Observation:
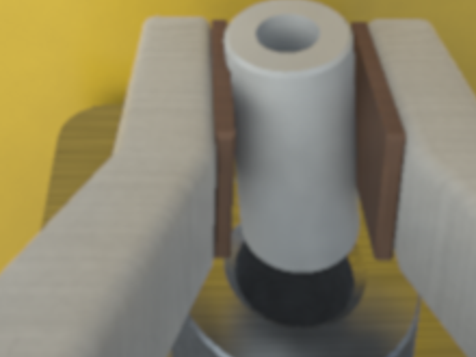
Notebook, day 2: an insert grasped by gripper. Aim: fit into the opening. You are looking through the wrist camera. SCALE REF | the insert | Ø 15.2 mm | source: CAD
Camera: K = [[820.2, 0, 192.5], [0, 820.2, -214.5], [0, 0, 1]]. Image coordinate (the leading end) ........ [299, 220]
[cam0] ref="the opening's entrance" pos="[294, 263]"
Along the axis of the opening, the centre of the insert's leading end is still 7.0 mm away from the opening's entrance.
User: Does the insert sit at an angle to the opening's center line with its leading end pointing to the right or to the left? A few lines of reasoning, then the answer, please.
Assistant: Leading end at [299, 220]
20 mm back along its center line: [291, 93]
If it were straight, that would be at [308, 91]
The difference has a component of 16.8 px to the left
At about 8.26 px/mm, that's 16.8 / 8.26 = 2.0 mm
Its rear end leans asin(2.0 / 20) = 6° that way, so its leading end points to the right
Answer: Right
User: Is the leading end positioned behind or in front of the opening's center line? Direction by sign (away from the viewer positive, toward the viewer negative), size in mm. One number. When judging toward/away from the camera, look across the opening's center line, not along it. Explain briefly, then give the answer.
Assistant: Leading end at [299, 220], opening at [294, 263]
Gap along the axis ≈ 7.0 mm
Pushed straight in, it lands at [296, 262]
Its miss has a component of 1.2 px away from the viewer
Scale that way ≈ 6.35 px/mm
Offset = 1.2 / 6.35 = 0.2 mm
Answer: +0.2
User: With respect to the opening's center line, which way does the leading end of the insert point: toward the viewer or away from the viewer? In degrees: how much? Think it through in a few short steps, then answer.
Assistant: Leading end at [299, 220]
20 mm back along its center line: [291, 93]
If it were straight, that would be at [308, 91]
The difference has a component of 3.7 px toward the viewer
At about 5.29 px/mm, that's 3.7 / 5.29 = 0.7 mm
Its rear end leans asin(0.7 / 20) = 2° that way, so its leading end points away from the viewer
Answer: 2° away
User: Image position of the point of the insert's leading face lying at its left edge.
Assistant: [241, 216]
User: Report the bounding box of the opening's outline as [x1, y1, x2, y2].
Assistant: [234, 215, 355, 317]
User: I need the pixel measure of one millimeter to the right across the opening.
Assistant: 7.7
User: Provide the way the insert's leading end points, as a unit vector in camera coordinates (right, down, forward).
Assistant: [0.09, 0.94, 0.32]
